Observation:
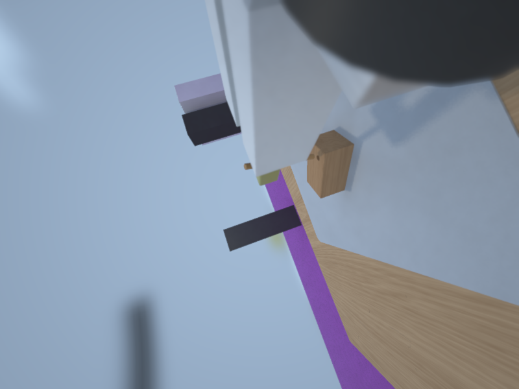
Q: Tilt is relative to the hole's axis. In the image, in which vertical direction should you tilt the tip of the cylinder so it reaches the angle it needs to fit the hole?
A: Up

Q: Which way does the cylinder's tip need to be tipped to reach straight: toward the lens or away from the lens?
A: Toward the lens, by 20°.

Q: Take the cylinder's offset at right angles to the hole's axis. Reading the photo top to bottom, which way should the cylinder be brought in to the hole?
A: Toward the bottom
